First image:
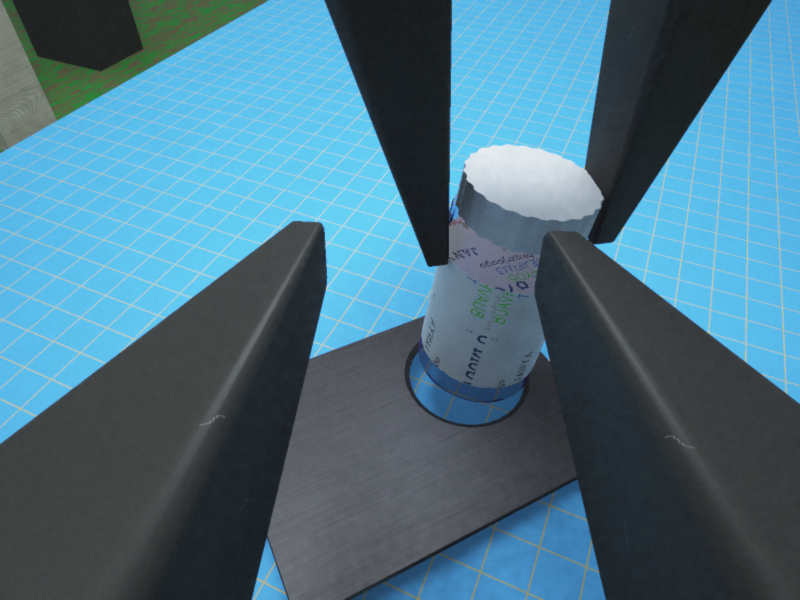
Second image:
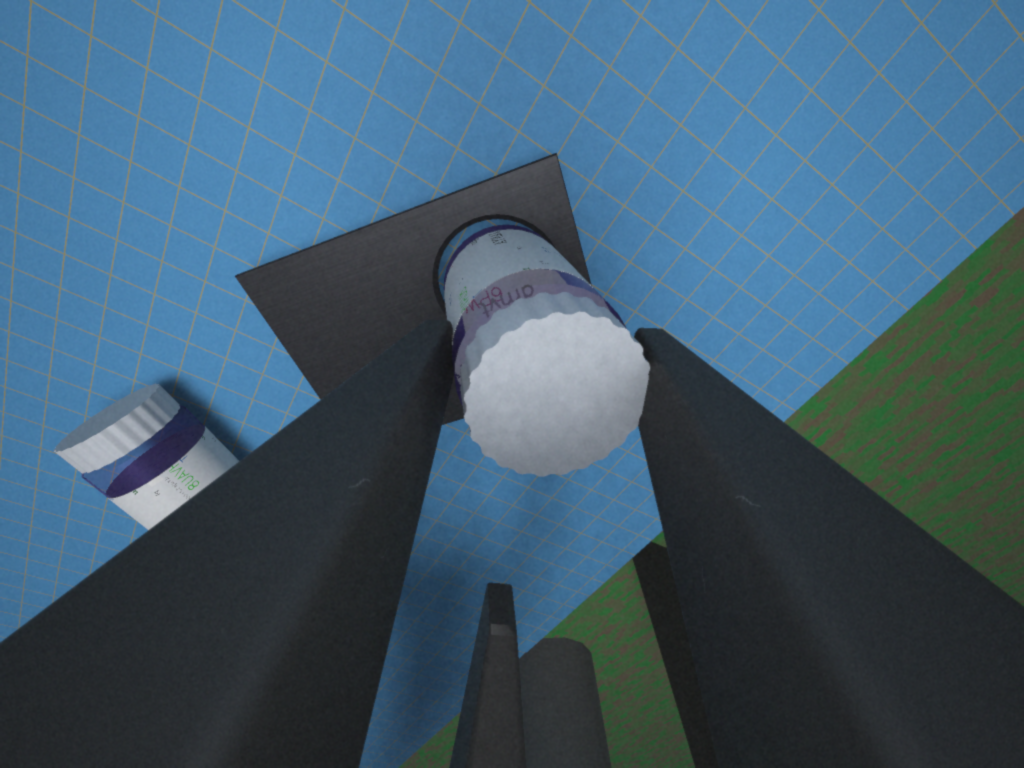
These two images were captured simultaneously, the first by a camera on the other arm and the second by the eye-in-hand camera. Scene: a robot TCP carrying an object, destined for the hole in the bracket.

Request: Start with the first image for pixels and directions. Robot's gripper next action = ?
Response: Tilt the object's tail end 6 degrees to the left and 4 degrees nearer to the camera, pivoting on its leading end. Move the object 1.5 mm to the left and 1.7 mm nearer to the camera. Then slide it straight in.
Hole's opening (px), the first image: (466, 372)
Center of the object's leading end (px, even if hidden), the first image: (472, 359)
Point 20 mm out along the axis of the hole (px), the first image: (471, 340)
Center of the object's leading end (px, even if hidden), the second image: (503, 285)
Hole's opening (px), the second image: (498, 282)
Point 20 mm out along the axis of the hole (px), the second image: (498, 302)
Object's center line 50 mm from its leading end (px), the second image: (531, 342)
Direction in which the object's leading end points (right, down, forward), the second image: [-0.17, -0.49, 0.85]
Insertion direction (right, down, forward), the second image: [-0.04, -0.53, 0.85]
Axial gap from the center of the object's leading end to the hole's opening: 6.7 mm
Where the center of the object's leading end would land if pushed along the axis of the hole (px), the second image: (503, 279)
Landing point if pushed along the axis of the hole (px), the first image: (471, 370)
